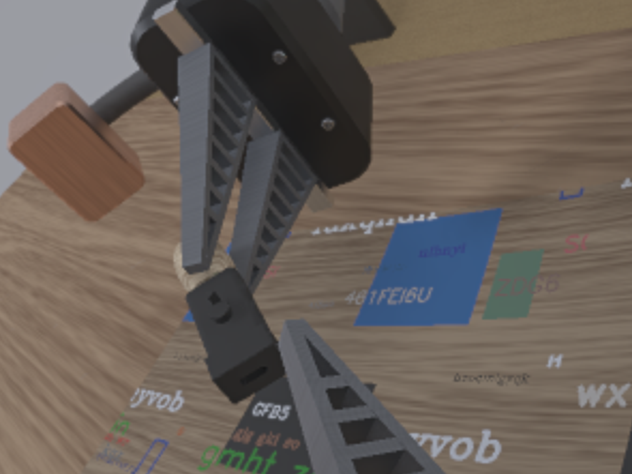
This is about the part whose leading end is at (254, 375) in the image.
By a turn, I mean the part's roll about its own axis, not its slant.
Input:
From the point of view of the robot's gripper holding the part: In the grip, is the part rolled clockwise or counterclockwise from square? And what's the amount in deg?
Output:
6.2° counterclockwise
